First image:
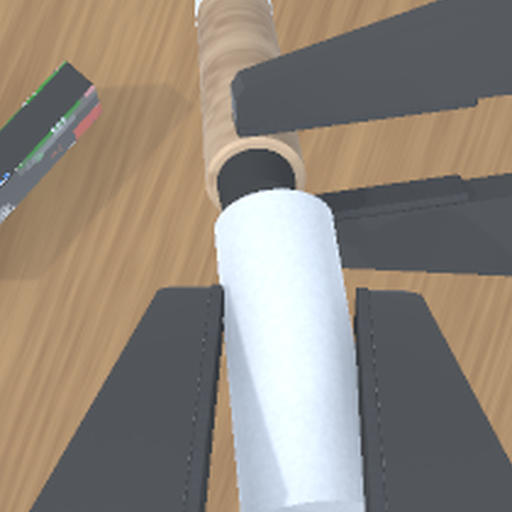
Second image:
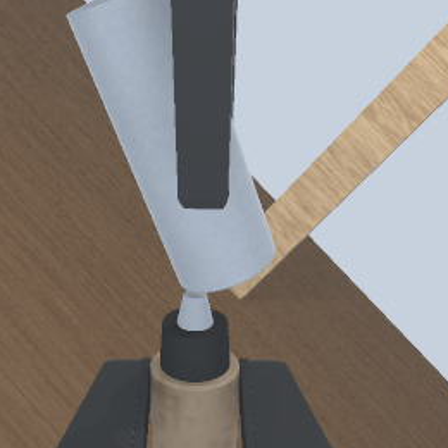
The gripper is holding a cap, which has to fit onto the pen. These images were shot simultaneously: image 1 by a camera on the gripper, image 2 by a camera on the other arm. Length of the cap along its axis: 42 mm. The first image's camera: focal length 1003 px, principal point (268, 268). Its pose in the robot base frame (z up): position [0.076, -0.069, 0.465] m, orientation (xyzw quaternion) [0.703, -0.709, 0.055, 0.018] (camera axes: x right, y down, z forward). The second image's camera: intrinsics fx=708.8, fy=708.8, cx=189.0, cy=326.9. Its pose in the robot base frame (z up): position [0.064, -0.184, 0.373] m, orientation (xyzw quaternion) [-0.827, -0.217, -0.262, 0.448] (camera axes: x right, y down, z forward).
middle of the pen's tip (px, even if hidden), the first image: (262, 232)
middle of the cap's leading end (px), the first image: (273, 224)
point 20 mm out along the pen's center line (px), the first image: (274, 321)
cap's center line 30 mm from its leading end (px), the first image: (300, 429)
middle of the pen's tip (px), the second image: (195, 293)
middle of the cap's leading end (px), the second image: (227, 265)
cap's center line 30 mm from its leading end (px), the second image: (156, 79)
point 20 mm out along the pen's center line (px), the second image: (196, 173)
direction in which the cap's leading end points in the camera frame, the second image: [0.35, 0.81, 0.48]
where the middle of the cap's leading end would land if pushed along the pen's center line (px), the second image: (226, 297)
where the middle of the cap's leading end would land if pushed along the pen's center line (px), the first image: (270, 201)

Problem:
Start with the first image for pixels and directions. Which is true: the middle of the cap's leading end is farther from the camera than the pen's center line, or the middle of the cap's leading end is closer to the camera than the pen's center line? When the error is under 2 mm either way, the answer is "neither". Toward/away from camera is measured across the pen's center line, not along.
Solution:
closer

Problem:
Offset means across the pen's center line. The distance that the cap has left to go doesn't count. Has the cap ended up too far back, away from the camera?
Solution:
No

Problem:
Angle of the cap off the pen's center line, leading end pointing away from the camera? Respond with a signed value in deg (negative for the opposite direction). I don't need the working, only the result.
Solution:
-20.5

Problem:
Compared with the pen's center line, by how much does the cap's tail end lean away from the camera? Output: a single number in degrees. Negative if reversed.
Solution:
20.5
